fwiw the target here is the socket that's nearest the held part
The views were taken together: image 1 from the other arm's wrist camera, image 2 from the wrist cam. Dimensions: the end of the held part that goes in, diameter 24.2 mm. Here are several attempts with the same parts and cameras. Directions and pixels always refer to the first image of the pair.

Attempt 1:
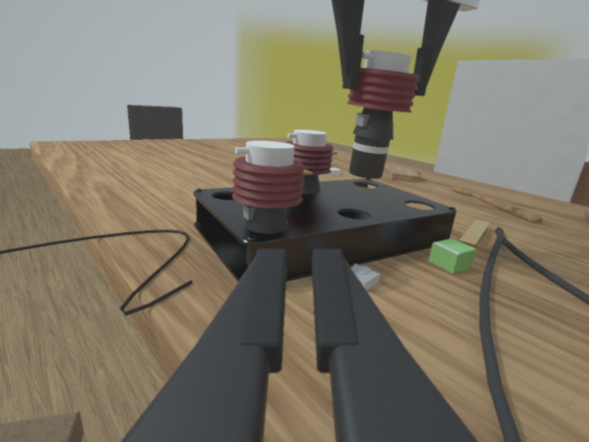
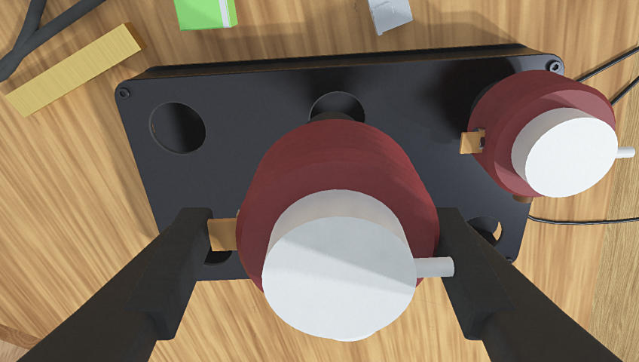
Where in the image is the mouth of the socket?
(354, 213)
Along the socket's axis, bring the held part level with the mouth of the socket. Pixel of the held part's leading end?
(359, 213)

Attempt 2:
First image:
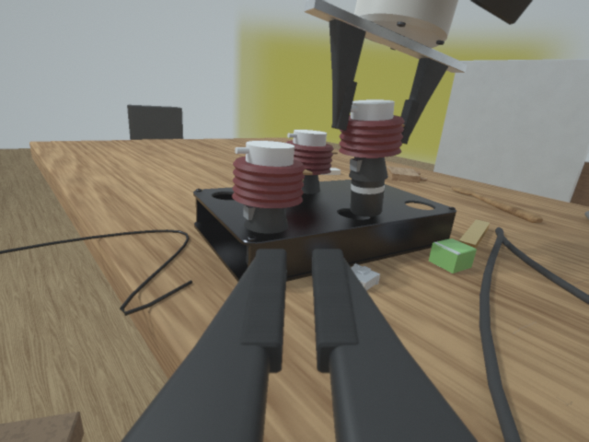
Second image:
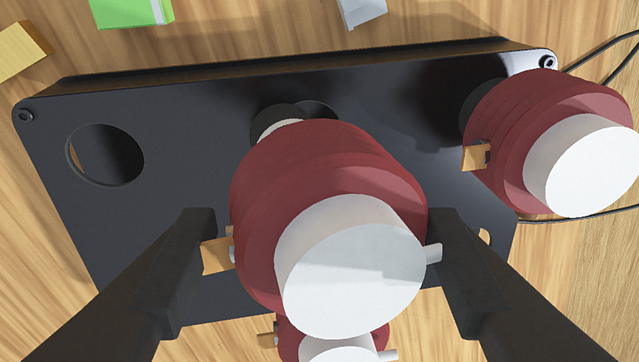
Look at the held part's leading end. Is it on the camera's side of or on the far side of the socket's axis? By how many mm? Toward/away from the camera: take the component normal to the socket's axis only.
far side, 5.5 mm
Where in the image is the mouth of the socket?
(354, 213)
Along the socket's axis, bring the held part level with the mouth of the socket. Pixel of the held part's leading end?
(365, 212)
